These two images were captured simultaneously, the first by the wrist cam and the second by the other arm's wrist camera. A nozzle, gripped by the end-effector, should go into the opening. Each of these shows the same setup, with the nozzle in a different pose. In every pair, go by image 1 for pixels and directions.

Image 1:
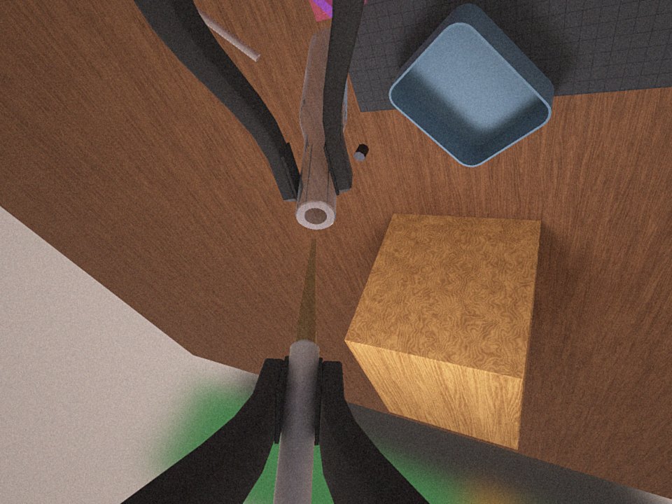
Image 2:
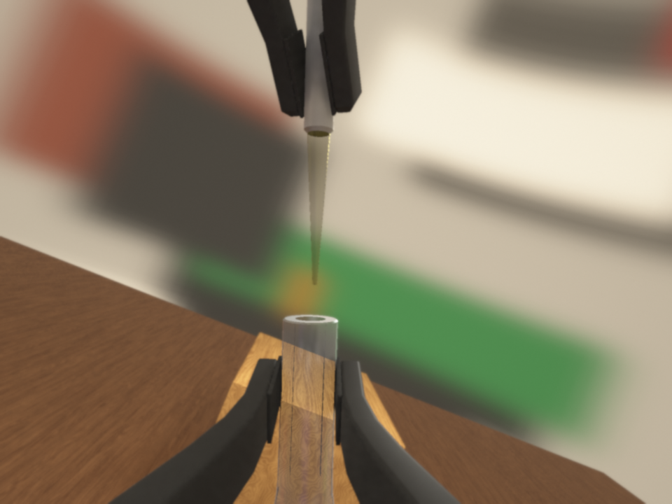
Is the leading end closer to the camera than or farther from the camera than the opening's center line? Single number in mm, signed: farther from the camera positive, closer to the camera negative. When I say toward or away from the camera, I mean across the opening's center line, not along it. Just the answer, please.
2.1

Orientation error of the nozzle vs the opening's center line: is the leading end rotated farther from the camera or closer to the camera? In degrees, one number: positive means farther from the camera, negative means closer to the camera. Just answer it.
2

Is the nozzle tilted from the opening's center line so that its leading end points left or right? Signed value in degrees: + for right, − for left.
0
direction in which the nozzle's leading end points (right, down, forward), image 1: [0.02, -0.74, 0.67]

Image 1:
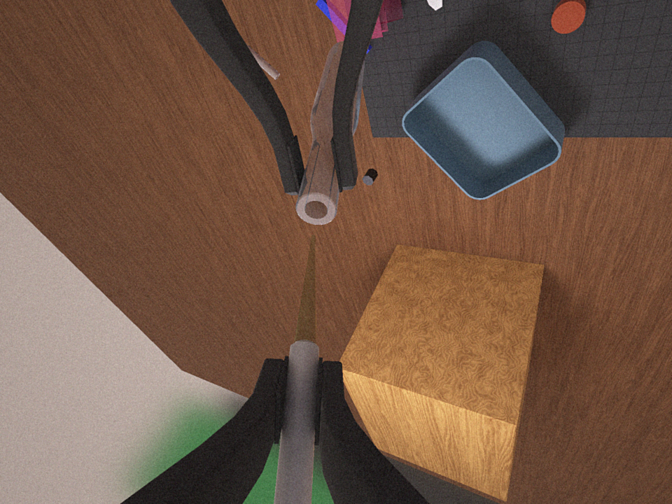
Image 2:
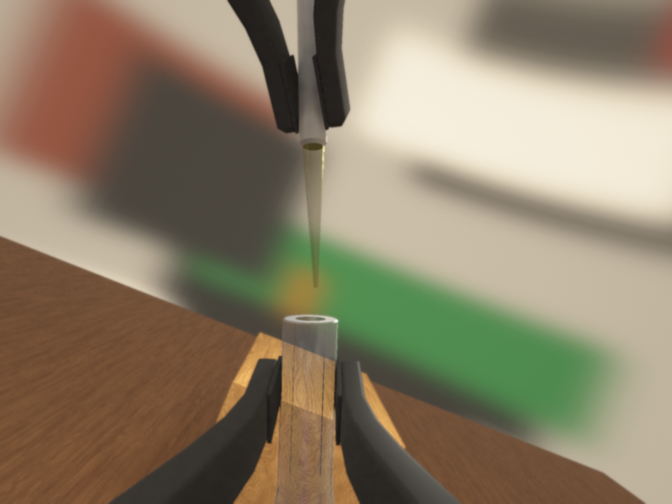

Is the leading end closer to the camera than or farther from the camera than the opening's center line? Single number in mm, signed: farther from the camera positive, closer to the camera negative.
4.8

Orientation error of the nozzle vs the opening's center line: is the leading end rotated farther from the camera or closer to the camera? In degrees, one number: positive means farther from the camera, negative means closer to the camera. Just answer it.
-3

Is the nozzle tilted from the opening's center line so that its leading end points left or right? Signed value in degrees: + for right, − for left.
-5
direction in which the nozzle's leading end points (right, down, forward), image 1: [0.02, -0.76, 0.65]
